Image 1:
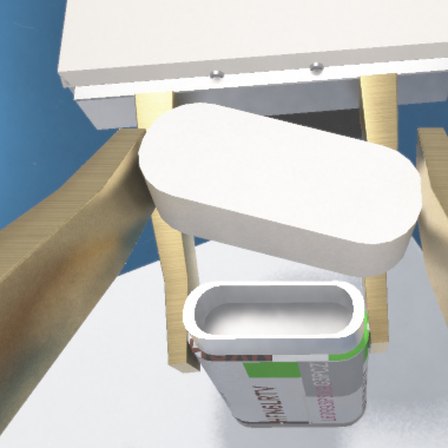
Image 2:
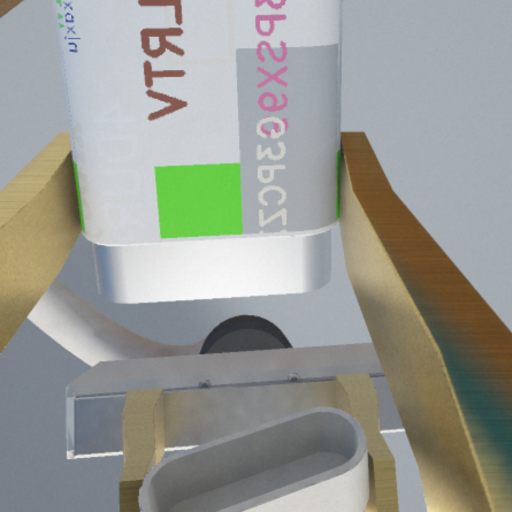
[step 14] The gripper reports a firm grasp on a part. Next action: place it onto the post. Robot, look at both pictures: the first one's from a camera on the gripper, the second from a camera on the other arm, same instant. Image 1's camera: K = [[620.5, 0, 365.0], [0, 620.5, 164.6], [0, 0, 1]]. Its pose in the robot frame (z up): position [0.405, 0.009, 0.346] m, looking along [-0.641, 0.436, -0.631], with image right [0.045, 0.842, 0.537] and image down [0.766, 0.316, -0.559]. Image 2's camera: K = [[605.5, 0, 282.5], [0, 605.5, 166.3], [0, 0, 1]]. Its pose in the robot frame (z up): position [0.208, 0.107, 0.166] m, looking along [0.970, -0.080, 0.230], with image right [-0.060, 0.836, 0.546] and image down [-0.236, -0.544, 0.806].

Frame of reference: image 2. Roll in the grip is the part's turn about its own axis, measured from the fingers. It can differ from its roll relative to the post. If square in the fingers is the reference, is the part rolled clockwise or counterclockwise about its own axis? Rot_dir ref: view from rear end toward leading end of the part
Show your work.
Across its leading end, its midline runs from (139, 503) to (360, 425)
Square in the fingers, that would run from (139, 479) to (369, 445)
So it's rolled about 14° clockwise
So: clockwise
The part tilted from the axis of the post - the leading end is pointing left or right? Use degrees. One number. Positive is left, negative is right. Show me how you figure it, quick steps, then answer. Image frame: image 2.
Leading end at (256, 462)
10 mm back along its center line: (260, 494)
If it were straight, that would be at (257, 496)
The difference has a component of 3.5 px right
At about 4.24 px/mm, that's 3.5 / 4.24 = 0.8 mm
Its rear end leans asin(0.8 / 10) = 5° that way, so its leading end points left
So: +5
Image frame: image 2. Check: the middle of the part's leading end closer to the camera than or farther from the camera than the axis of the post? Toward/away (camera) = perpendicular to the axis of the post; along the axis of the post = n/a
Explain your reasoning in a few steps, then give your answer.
Image 2: leading end at (256, 462), post at (216, 278)
Image 1: leading end at (283, 209), post at (274, 309)
Let g be the gap along the axis, d the offset away from image 2's camera, and s the offset to the right in image 2
s ≈ 6.7 mm
In image 2 it looks 42.4 mm out along the axis: 0.88 g - 0.47 d + 0.01 s = 42.4
In image 1 it looks 18.9 mm out along the axis: 0.4 g - 0.87 d - 0.29 s = 18.9
Solving: g = 46.8 mm, d = -2.4 mm
So: closer
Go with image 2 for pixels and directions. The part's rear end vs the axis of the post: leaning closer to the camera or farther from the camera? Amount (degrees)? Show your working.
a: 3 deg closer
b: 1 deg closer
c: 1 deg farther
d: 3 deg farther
Leading end at (256, 462)
10 mm back along its center line: (260, 494)
If it were straight, that would be at (257, 496)
The difference has a component of 1.9 px farther from the camera
At about 3.48 px/mm, that's 1.9 / 3.48 = 0.5 mm
Its rear end leans asin(0.5 / 10) = 3° that way, so its leading end points closer to the camera
So: d
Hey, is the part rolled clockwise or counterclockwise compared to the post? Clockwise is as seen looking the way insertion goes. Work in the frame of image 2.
clockwise
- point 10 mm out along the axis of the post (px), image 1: (269, 293)
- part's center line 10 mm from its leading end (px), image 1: (282, 185)
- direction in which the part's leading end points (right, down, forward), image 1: [-0.09, 0.53, 0.84]
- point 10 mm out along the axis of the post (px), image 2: (219, 320)
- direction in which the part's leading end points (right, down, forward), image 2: [-0.09, -0.93, -0.37]
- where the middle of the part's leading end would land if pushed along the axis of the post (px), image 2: (249, 282)
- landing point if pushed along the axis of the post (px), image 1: (299, 300)
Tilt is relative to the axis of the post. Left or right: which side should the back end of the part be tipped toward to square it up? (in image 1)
Left
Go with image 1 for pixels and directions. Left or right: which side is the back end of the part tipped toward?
Right
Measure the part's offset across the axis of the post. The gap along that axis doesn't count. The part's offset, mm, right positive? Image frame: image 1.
7.2 mm
